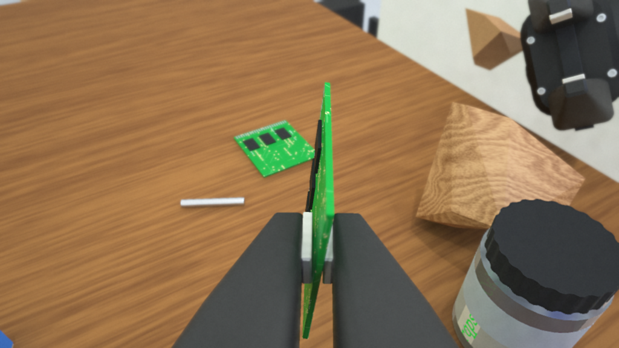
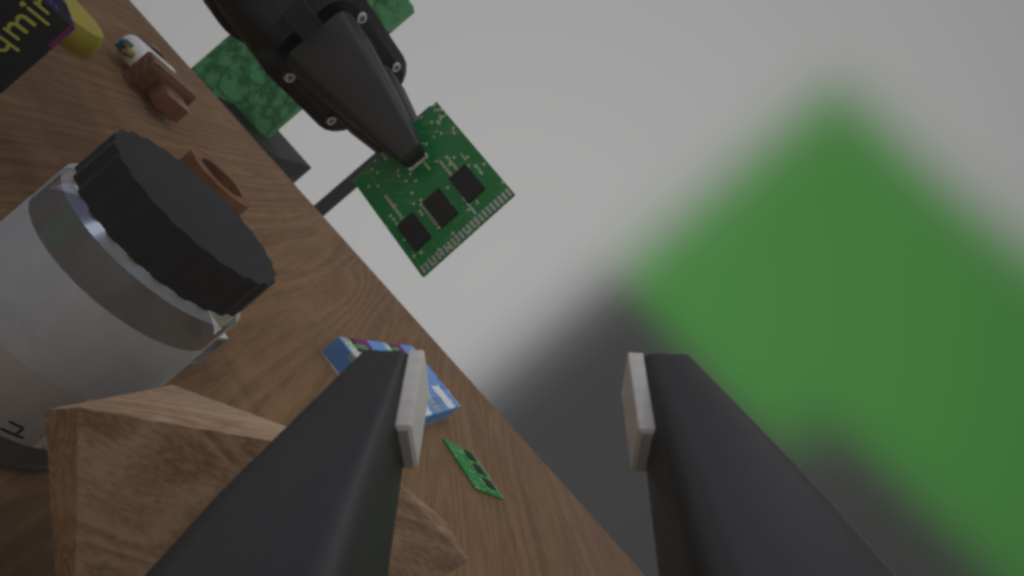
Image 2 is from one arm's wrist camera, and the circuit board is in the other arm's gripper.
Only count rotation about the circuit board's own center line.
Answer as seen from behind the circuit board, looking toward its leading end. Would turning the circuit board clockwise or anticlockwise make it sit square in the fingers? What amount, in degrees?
anticlockwise, 7°

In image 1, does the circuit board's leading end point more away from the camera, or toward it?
away
